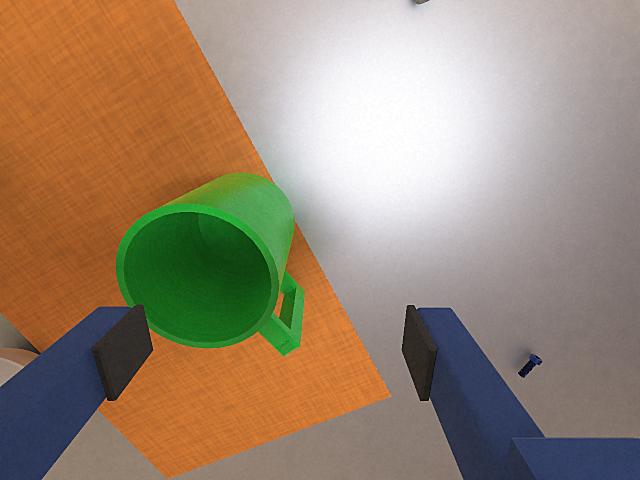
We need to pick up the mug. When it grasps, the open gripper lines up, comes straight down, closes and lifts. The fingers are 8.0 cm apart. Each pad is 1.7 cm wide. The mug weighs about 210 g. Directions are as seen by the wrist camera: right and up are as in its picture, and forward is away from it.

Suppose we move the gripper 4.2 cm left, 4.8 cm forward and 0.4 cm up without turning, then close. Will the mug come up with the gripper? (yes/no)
yes
